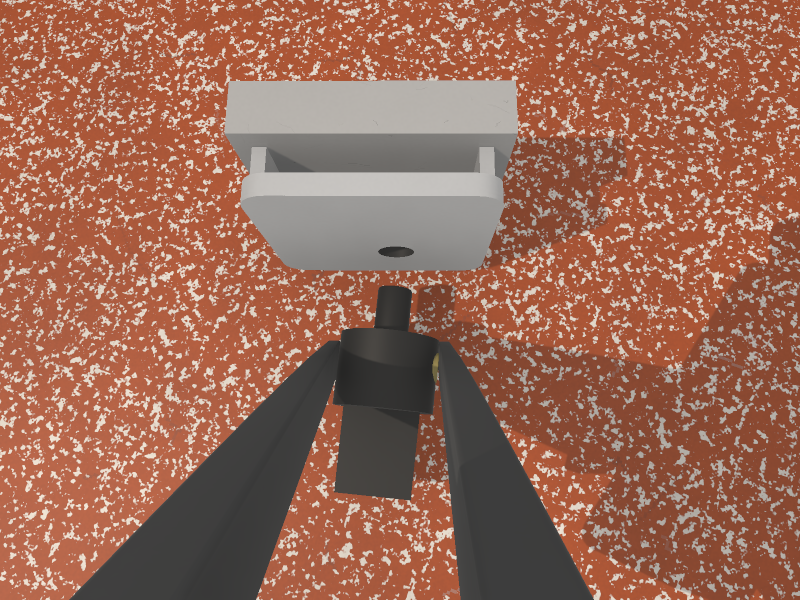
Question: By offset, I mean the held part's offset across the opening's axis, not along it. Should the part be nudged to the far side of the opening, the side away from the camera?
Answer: No
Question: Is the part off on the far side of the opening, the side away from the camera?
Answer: Yes
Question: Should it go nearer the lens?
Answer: Yes
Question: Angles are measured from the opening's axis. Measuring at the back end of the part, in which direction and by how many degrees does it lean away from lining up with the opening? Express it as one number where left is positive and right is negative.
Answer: +5°
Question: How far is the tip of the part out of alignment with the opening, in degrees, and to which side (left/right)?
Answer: 5 degrees, right
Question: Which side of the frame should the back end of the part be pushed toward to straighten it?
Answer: Right
